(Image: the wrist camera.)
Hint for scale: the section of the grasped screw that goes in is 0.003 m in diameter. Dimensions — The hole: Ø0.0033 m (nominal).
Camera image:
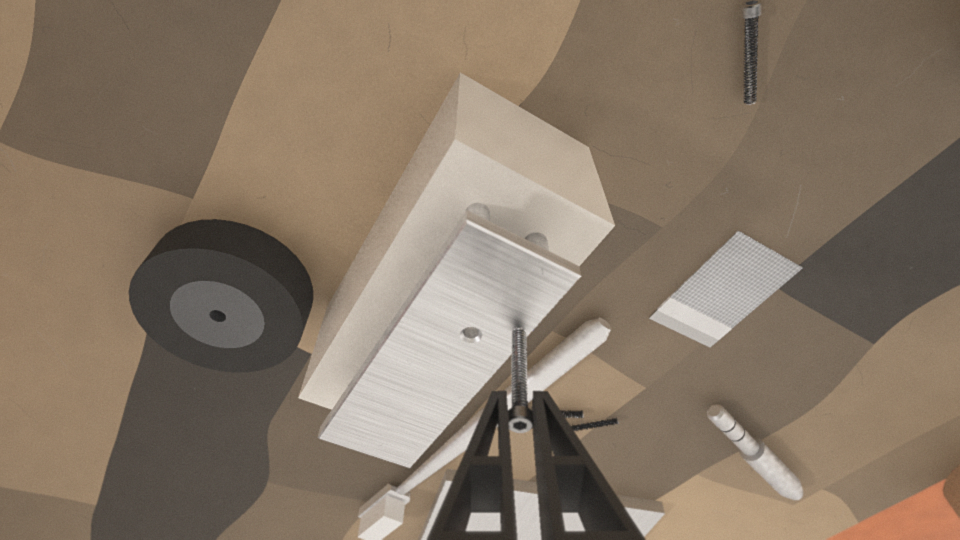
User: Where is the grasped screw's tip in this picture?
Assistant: (518, 332)

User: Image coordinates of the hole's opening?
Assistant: (471, 335)

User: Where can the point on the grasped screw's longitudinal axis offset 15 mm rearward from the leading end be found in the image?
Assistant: (519, 389)

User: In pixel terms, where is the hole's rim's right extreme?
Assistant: (479, 334)

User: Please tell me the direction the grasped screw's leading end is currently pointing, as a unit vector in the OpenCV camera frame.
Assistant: [0.05, -0.61, 0.79]

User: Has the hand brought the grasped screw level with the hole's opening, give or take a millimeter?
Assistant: yes

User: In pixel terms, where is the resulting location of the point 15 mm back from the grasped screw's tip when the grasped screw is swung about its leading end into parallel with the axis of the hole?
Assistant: (523, 390)

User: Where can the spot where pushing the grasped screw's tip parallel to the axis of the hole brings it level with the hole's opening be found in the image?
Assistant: (518, 329)

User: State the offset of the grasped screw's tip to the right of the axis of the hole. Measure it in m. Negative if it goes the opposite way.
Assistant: +0.0097

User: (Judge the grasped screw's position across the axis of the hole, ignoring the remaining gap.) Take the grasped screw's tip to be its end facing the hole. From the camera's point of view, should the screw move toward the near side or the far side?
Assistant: Toward the far side.

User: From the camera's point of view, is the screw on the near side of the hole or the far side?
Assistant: The near side.

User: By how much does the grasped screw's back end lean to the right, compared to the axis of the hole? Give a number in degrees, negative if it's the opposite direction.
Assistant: -3

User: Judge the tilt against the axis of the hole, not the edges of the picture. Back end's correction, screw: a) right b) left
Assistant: a
